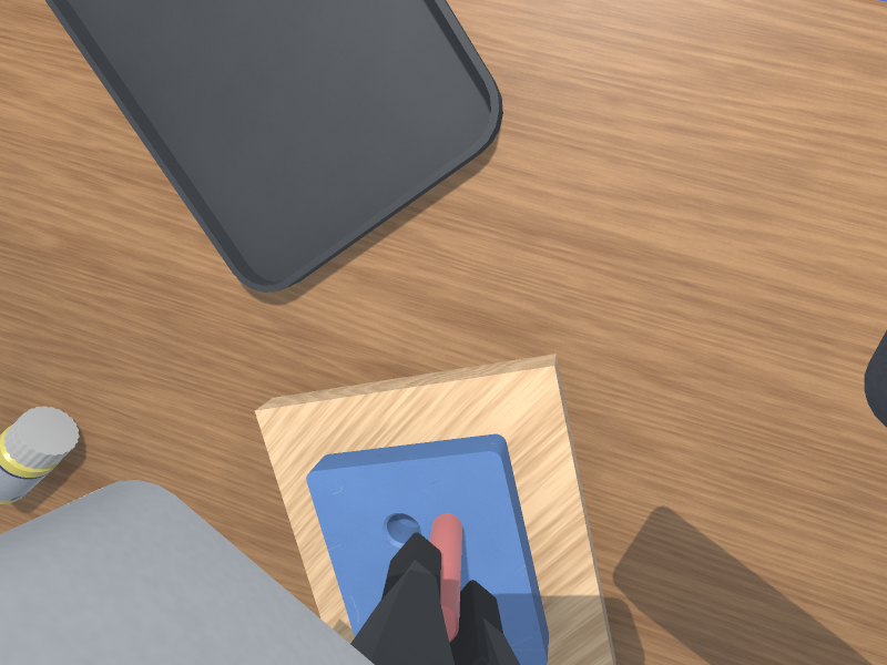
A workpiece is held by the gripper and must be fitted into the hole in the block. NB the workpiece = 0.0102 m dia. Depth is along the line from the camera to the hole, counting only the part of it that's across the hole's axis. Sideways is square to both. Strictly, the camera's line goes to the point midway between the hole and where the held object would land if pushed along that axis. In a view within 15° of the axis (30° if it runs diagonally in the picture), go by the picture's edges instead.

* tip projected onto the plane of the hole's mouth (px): (453,510)
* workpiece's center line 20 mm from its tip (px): (444,555)
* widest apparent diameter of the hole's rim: 34 px
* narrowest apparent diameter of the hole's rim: 28 px
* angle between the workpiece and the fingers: 5 deg
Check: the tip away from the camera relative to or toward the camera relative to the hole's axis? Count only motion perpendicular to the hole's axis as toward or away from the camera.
toward
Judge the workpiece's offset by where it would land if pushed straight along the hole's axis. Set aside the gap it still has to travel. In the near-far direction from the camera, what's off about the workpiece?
It's too near the camera.
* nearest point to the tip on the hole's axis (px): (393,548)
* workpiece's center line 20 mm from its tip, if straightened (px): (433,565)
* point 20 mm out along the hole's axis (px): (384,566)
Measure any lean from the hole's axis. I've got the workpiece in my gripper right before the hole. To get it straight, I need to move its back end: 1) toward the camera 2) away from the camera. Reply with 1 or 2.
2
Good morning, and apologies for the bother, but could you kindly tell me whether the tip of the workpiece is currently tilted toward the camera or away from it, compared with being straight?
Away
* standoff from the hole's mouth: 10 mm
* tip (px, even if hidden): (447,527)
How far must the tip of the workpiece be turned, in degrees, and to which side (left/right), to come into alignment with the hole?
5 degrees, right
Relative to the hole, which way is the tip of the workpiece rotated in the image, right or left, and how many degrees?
Left, 5 degrees
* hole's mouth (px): (401,530)
